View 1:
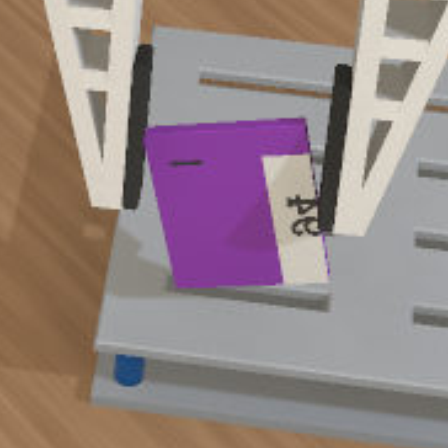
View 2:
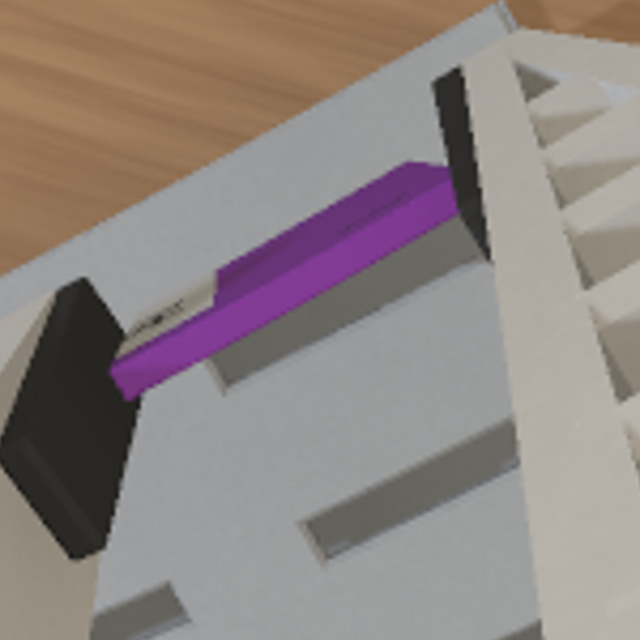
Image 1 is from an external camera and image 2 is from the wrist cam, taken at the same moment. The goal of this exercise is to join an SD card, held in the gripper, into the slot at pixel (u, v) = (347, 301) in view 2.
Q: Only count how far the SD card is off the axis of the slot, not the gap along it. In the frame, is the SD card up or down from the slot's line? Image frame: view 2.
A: It's up from the line in the frame.
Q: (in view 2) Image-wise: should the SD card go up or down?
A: Down
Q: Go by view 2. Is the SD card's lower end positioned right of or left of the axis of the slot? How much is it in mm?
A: 4.1 mm left
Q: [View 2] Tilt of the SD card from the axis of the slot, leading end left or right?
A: left
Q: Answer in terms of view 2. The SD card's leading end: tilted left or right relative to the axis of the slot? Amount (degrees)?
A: 11° left
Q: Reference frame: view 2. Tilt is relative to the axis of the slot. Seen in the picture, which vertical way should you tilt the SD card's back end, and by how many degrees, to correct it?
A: Down, 6°
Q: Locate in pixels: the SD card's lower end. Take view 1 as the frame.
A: x=252, y=282
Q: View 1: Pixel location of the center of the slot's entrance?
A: x=246, y=290
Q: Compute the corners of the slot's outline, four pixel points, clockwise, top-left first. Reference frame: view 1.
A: x=168, y=272, x=327, y=292, x=326, y=309, x=166, y=289
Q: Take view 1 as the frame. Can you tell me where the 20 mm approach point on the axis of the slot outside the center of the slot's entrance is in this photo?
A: x=258, y=200
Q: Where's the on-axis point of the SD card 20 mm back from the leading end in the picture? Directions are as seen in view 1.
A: x=234, y=186
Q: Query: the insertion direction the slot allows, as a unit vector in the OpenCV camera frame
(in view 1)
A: [-0.01, 0.74, 0.67]
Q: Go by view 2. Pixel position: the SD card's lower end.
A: x=279, y=249
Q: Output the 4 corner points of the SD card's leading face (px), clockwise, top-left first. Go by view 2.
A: x=137, y=312, x=407, y=160, x=420, y=183, x=151, y=336
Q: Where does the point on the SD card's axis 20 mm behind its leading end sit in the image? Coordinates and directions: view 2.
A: x=289, y=270
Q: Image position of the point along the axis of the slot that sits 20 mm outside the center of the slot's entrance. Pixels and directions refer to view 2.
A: x=311, y=358
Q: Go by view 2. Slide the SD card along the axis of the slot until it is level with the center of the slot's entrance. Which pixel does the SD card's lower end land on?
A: x=298, y=229
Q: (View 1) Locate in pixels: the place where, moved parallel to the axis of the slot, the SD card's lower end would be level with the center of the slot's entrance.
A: x=247, y=323
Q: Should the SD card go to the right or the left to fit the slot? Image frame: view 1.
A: It should go to the left.
